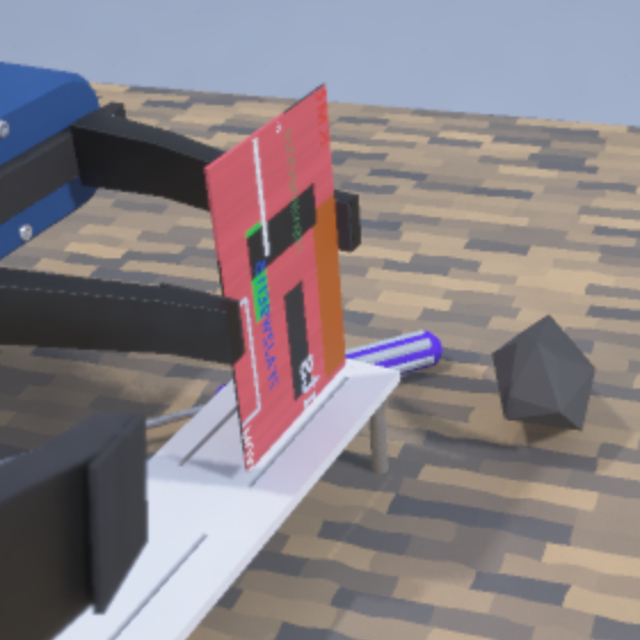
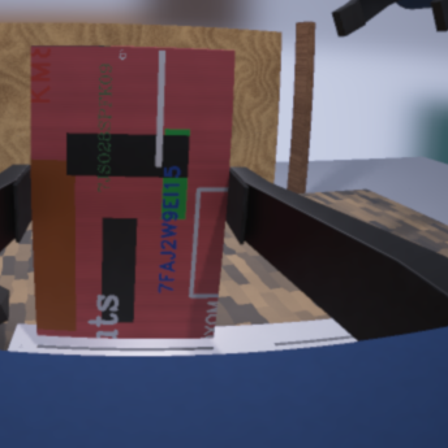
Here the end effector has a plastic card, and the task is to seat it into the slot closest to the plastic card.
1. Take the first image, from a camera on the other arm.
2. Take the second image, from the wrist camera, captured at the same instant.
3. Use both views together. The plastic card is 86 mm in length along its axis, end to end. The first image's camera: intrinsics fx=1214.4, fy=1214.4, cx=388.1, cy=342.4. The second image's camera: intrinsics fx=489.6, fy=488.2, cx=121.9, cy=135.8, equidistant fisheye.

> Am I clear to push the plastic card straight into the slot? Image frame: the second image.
Yes. It's lined up and straight, so push it straight in.
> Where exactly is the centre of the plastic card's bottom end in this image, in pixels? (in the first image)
(299, 415)
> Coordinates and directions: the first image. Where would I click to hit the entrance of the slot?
(300, 428)
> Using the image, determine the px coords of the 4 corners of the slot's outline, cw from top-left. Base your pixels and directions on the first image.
(343, 377), (348, 378), (252, 486), (246, 484)
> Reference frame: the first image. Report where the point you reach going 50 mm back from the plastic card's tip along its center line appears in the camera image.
(282, 256)
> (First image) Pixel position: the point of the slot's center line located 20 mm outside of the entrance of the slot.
(294, 368)
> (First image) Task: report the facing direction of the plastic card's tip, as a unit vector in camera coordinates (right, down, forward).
[0.04, 0.84, 0.55]
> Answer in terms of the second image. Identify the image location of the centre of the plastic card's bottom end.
(125, 338)
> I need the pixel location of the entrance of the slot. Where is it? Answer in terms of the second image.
(125, 349)
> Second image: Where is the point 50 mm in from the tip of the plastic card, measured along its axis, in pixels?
(130, 180)
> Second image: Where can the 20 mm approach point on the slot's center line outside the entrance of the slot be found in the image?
(127, 293)
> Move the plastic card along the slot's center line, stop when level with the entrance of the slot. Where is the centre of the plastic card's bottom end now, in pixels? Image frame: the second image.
(125, 349)
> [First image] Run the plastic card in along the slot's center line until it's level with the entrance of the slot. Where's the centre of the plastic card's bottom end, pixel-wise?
(300, 427)
